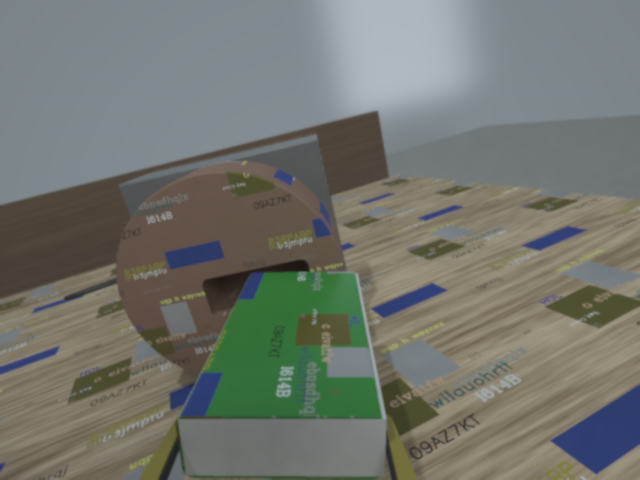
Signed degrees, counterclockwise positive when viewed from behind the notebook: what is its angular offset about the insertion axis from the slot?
-11
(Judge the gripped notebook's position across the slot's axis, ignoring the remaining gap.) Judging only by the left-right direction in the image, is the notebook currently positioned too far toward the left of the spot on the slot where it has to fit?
No
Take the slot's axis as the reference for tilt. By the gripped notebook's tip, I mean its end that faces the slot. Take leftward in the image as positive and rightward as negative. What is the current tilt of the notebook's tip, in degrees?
-2°
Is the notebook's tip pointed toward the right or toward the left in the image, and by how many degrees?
Toward the right, 2°
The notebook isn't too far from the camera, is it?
No, it isn't.
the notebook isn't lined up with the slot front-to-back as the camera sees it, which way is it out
forward, toward the camera
